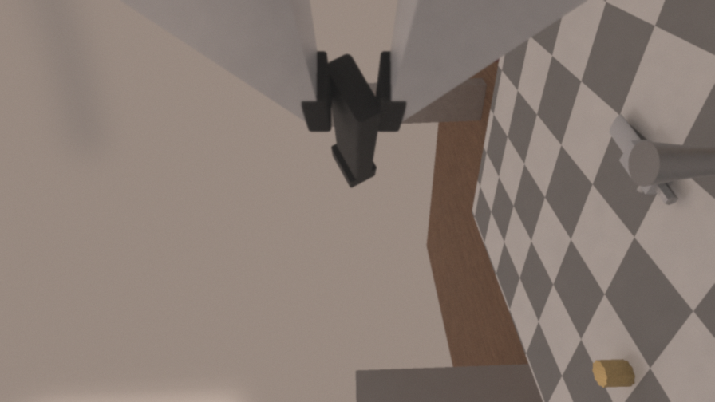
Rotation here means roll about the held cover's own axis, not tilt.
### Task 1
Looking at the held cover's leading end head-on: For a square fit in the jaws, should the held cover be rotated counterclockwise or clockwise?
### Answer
counterclockwise

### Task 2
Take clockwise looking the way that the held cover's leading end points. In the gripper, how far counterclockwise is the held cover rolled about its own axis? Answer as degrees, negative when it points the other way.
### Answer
+28

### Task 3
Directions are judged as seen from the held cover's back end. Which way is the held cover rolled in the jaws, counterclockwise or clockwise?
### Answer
counterclockwise
